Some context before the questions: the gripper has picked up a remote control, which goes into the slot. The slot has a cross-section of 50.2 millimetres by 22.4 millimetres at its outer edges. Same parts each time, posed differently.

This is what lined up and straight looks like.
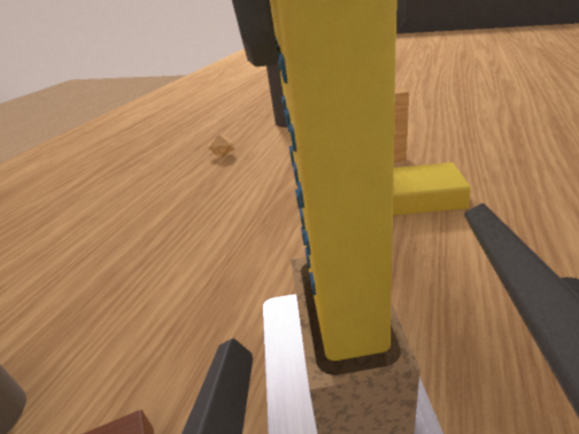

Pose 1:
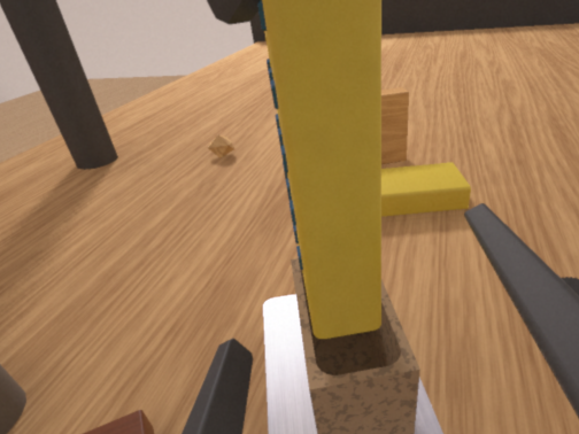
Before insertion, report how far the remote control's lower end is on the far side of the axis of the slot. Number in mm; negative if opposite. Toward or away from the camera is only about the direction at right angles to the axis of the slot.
0.2

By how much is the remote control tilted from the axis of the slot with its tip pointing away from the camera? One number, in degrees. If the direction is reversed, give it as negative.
0

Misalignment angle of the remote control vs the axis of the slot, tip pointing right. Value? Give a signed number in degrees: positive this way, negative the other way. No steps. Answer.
0
